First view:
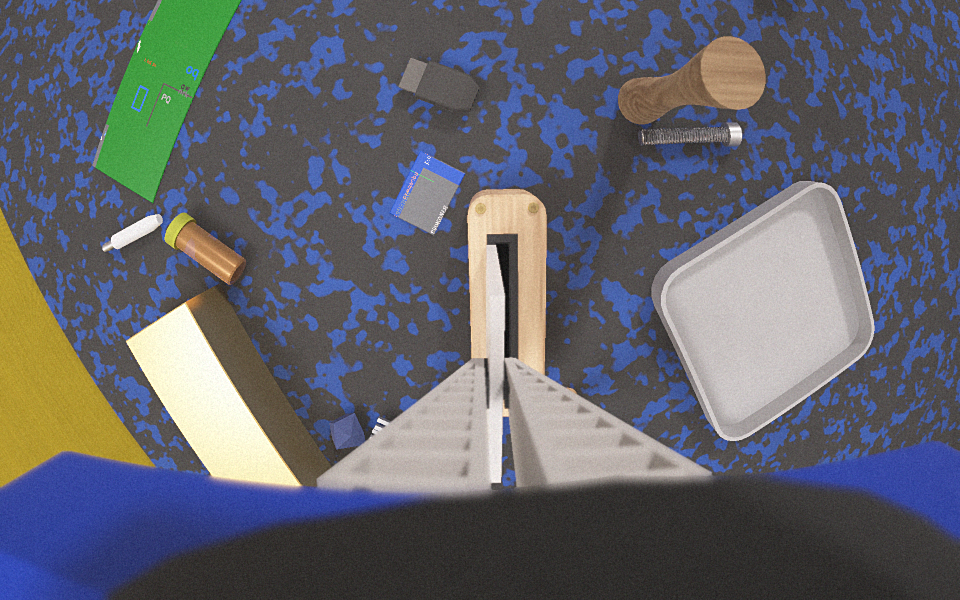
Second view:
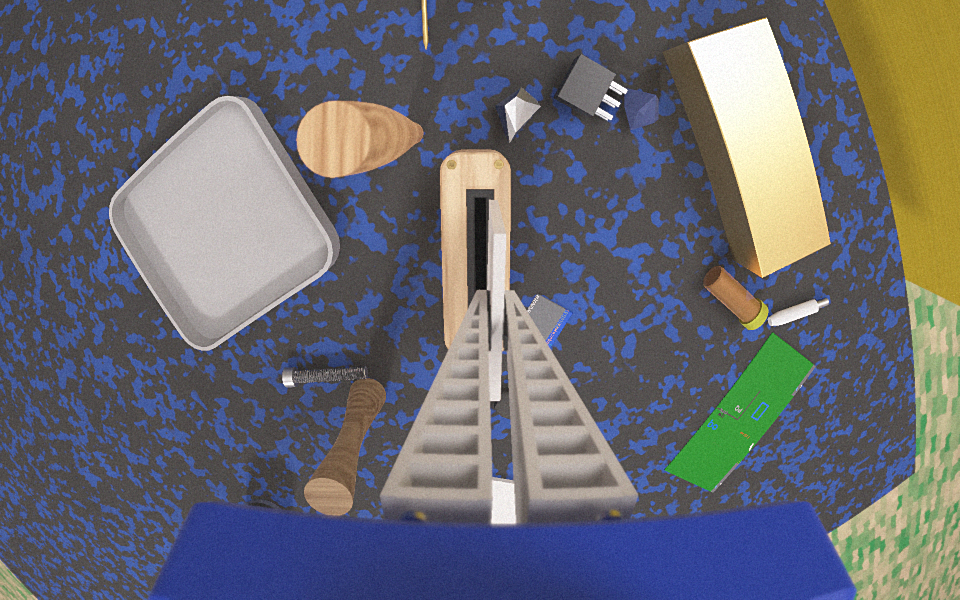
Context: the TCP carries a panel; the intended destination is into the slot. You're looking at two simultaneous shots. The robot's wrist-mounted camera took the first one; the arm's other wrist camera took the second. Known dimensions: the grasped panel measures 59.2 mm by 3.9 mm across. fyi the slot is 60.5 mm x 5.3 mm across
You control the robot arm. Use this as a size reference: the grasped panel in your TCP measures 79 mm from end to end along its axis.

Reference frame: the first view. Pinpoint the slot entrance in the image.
[503, 314]
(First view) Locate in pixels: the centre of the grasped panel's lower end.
[490, 313]
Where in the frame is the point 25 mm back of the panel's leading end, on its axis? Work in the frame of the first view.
[491, 333]
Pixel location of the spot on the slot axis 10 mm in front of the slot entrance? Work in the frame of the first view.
[504, 321]
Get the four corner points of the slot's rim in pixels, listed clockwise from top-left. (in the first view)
[495, 243], [508, 243], [509, 378], [497, 378]
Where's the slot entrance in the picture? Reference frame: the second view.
[480, 261]
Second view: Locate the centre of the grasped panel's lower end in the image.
[491, 261]
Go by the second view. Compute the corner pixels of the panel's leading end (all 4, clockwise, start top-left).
[489, 199], [497, 199], [494, 320], [486, 319]
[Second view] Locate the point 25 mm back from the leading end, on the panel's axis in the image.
[493, 276]
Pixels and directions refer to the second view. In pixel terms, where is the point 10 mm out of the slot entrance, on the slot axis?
[480, 266]
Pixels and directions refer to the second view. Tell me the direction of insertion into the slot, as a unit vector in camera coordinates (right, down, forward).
[0.00, -0.33, 0.94]
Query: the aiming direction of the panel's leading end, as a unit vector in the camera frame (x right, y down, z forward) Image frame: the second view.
[0.00, -0.33, 0.94]
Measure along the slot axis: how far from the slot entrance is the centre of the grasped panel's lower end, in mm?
0.1 mm
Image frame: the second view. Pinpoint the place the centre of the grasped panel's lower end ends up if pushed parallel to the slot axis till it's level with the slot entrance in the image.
[491, 261]
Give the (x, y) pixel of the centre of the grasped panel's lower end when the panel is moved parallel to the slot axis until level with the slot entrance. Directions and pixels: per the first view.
[490, 313]
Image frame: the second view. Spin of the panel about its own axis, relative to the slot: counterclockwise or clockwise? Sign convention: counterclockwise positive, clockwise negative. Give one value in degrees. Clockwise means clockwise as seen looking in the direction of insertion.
-1
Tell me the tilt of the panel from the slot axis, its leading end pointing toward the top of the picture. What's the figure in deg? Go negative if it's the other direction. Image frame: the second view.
0
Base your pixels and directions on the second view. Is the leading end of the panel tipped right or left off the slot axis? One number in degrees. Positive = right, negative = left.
0
